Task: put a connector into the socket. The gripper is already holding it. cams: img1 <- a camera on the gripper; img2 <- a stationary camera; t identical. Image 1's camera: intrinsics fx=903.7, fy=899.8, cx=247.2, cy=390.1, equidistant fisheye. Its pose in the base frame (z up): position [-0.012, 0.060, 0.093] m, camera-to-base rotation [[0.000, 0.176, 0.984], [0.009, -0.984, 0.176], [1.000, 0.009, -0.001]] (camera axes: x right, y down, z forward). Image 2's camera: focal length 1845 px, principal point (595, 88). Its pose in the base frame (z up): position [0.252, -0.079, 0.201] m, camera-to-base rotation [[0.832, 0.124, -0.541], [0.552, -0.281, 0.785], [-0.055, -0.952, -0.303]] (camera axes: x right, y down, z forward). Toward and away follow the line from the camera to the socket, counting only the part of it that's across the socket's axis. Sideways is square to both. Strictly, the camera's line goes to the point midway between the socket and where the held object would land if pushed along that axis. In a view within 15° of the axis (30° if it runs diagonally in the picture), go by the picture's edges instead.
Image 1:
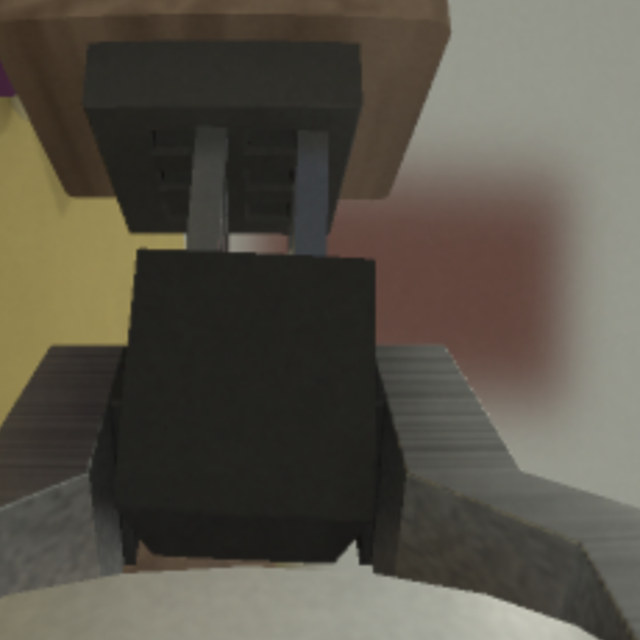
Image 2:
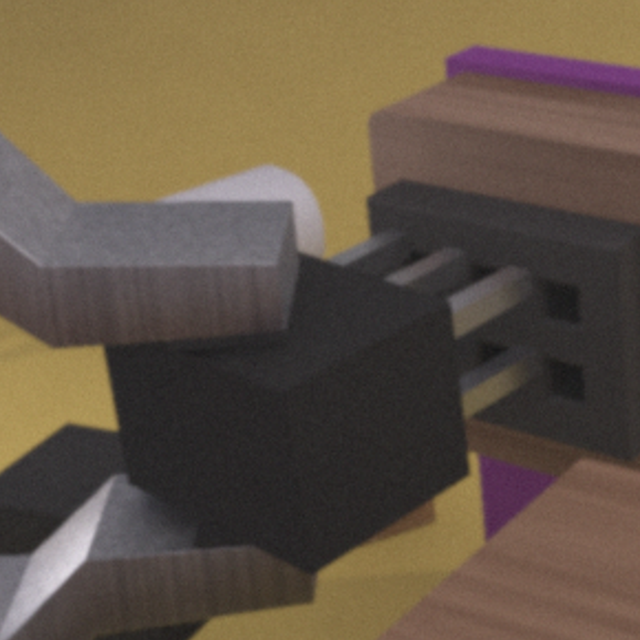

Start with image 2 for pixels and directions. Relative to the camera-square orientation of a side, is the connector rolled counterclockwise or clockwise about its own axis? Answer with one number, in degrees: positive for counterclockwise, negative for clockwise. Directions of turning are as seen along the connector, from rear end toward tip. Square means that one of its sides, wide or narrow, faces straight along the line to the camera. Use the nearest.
-33

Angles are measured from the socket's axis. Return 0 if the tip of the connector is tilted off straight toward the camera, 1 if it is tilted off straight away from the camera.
0

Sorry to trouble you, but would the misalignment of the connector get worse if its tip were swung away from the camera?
No

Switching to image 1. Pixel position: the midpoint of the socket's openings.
(226, 180)

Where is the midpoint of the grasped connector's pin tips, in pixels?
(260, 186)

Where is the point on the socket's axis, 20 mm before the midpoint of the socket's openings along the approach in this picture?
(223, 322)

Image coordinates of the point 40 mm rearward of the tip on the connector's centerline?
(245, 486)

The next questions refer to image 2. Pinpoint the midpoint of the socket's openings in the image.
(492, 327)

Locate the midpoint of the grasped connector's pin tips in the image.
(463, 299)

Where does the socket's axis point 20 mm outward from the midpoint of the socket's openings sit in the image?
(404, 384)

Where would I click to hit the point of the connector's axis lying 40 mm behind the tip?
(241, 419)

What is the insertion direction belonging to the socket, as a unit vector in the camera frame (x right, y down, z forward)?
[0.55, -0.28, 0.79]

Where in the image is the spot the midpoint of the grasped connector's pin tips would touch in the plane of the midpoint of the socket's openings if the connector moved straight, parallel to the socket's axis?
(472, 293)

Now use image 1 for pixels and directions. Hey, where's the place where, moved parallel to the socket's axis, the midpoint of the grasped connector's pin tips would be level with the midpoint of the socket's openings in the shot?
(260, 171)
